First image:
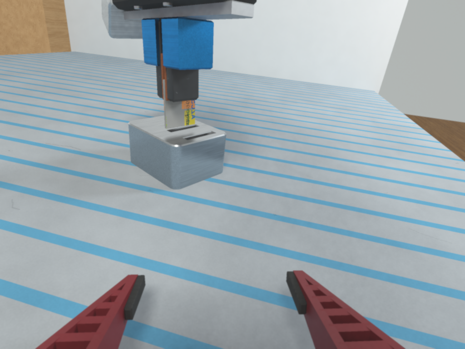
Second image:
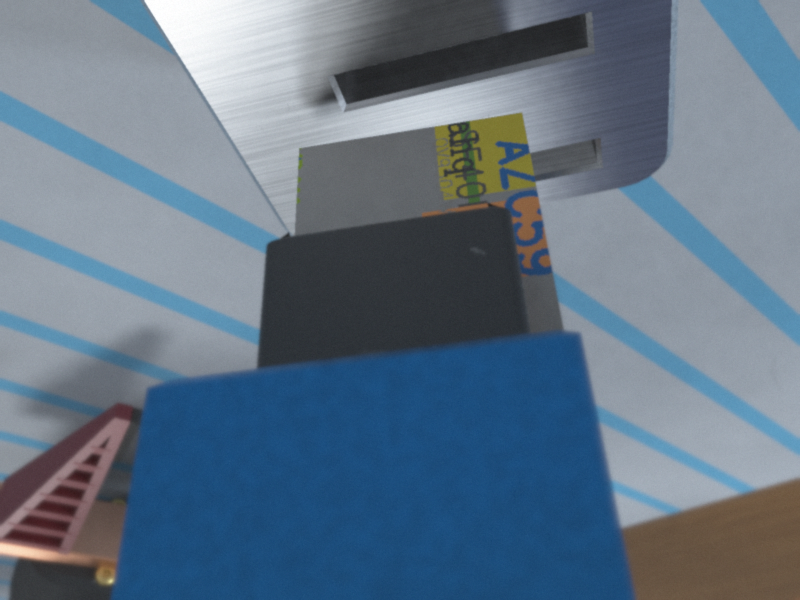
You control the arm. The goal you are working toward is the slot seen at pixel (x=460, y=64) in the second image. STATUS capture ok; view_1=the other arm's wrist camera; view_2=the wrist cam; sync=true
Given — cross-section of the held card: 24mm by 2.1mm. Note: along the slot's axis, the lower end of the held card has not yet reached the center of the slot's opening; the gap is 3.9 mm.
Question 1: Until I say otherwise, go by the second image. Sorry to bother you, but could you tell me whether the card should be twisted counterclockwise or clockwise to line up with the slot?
Counterclockwise
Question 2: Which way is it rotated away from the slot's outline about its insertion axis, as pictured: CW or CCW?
CW
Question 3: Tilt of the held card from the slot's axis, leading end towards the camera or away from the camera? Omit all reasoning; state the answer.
Away
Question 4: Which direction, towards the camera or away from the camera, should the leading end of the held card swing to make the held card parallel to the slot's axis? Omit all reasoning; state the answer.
Towards
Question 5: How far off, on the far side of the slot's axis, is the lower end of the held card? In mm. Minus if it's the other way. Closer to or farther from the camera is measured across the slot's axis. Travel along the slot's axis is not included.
5
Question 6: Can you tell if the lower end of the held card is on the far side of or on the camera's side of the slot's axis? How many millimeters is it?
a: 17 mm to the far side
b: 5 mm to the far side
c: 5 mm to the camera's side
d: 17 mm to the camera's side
b
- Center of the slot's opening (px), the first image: (183, 128)
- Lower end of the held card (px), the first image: (180, 126)
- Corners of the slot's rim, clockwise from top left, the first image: (167, 130), (195, 124), (199, 126), (171, 132)
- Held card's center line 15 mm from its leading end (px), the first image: (180, 104)
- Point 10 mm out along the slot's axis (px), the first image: (184, 114)
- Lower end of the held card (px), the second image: (410, 136)
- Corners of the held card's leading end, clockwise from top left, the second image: (299, 146), (521, 110), (523, 126), (304, 160)
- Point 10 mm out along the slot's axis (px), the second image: (470, 134)
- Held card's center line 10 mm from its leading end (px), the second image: (414, 205)
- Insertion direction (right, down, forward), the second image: [-0.05, -0.84, 0.54]
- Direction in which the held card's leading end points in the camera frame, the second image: [-0.04, -0.81, 0.59]
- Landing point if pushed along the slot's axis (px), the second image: (408, 110)
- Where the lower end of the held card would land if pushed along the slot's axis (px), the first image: (180, 131)
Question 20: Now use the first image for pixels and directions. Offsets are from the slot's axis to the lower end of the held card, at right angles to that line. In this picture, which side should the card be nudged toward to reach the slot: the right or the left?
It should be nudged toward the right.
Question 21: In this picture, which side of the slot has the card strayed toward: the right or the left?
It has strayed toward the left.
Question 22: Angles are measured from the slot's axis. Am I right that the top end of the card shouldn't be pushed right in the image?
No
